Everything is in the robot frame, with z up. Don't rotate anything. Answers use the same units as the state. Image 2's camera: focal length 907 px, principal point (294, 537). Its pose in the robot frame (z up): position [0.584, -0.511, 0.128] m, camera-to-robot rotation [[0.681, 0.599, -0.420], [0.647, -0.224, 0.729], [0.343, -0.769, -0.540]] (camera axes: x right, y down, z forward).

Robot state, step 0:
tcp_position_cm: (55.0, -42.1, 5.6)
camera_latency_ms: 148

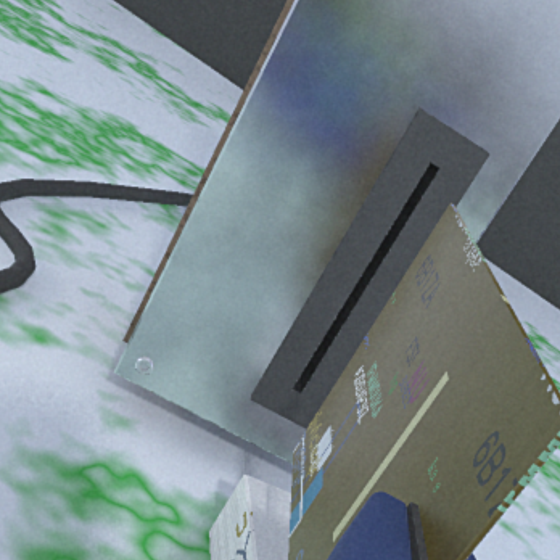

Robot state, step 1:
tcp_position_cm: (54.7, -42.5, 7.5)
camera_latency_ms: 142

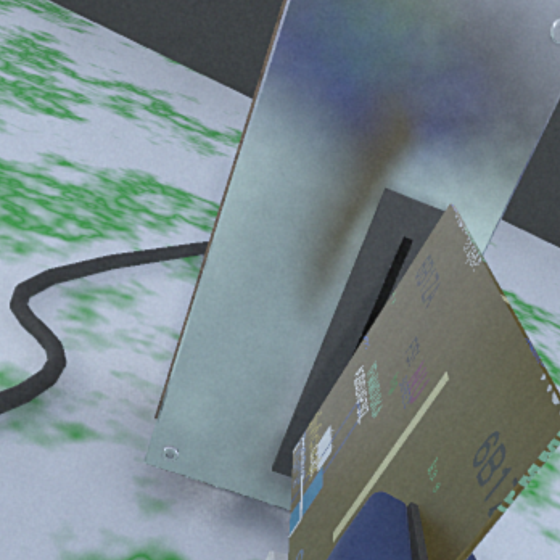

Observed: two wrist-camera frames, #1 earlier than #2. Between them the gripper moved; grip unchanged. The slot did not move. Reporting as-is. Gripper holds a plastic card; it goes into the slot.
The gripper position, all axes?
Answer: (54.7, -42.5, 7.5)
